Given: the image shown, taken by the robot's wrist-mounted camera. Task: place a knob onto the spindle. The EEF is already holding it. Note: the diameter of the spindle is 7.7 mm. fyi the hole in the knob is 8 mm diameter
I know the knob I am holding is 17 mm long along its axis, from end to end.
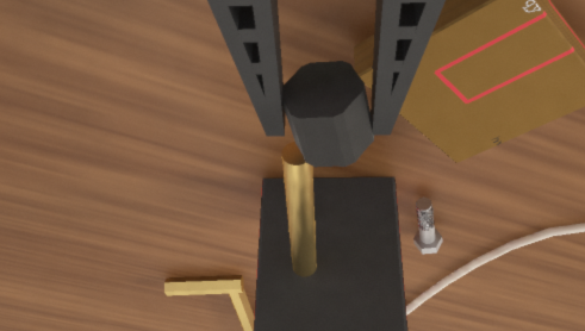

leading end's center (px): (335, 138)
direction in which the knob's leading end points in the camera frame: [0.21, 0.65, 0.73]
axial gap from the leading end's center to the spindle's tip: 6 mm
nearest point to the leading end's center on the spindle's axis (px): (295, 138)
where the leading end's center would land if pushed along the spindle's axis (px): (335, 153)
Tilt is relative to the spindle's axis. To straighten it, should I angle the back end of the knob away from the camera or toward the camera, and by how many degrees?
Toward the camera, 3.9 degrees
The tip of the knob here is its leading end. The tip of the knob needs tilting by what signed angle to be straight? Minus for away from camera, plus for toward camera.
-3.9°
